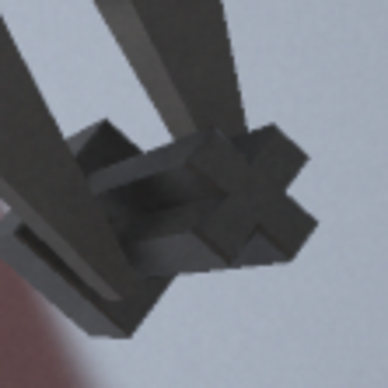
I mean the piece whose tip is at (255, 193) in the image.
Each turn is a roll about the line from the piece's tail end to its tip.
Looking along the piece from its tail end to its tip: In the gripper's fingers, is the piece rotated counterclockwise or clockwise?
Clockwise

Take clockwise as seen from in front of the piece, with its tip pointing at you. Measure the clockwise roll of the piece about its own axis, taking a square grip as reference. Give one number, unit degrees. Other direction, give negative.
-21.2

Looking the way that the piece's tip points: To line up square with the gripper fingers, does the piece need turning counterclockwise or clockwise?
Counterclockwise

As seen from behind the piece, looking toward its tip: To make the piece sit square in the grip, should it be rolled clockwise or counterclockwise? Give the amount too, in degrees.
21.2° counterclockwise
